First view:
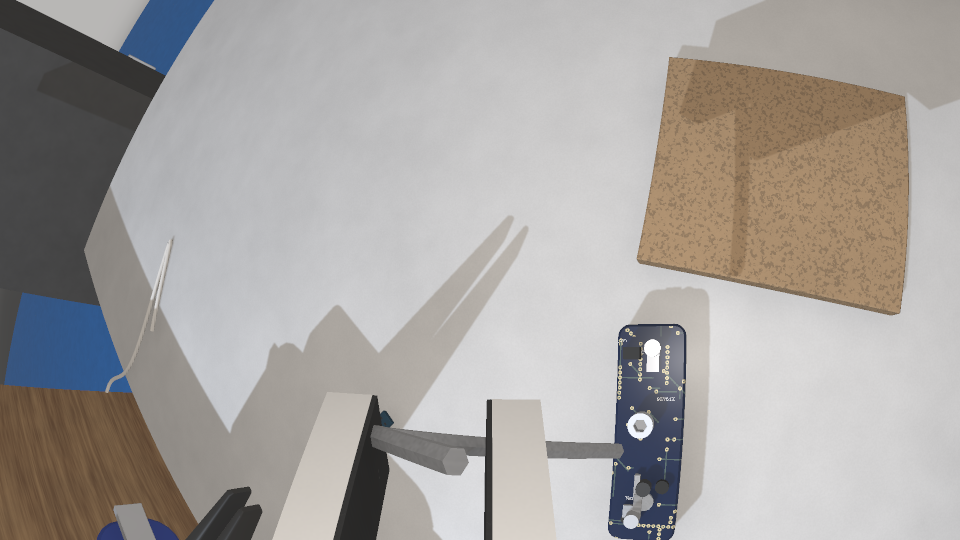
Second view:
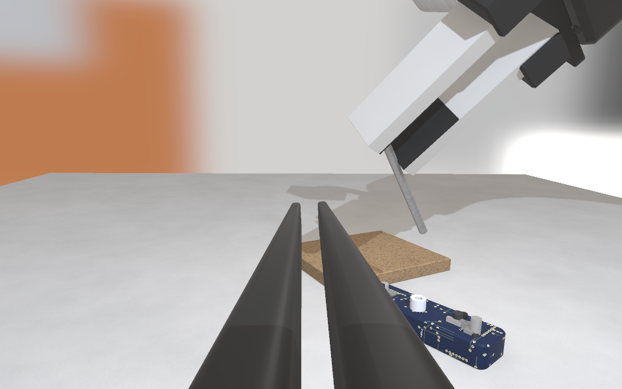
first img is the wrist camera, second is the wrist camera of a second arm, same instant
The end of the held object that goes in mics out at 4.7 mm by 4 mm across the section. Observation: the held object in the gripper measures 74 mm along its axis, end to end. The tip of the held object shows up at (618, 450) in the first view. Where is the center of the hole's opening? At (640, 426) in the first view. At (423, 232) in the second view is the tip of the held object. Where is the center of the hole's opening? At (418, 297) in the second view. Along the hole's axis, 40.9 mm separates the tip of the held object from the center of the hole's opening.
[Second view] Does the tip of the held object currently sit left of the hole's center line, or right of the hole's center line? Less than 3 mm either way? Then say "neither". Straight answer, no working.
neither
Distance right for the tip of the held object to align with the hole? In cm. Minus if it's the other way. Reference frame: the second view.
-0.04
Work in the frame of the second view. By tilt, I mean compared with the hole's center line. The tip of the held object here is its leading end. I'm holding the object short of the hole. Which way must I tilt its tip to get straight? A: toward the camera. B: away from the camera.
A
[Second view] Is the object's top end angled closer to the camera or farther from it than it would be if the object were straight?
It's angled closer to the camera.
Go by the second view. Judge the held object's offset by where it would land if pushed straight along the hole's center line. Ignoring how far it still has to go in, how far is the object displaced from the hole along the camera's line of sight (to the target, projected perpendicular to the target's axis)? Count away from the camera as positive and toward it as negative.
-2.6 mm
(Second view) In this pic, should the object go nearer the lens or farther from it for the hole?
Farther
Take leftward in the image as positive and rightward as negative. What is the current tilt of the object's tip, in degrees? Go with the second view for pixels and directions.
-22°
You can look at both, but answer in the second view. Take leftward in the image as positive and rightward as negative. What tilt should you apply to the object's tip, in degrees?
22°
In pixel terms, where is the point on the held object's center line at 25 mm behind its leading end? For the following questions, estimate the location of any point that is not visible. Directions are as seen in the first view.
(556, 449)
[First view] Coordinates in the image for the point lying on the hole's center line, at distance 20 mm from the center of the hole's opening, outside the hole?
(633, 434)
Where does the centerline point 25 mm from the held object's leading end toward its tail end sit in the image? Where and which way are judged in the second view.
(408, 196)
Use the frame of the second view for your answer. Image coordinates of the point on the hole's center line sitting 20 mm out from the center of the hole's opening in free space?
(420, 265)
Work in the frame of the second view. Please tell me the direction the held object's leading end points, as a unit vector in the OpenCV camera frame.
[0.44, 0.81, 0.39]
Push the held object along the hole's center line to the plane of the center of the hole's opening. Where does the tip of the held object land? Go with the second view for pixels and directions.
(418, 299)
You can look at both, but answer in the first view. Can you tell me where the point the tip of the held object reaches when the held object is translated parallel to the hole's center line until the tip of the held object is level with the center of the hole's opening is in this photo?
(634, 430)
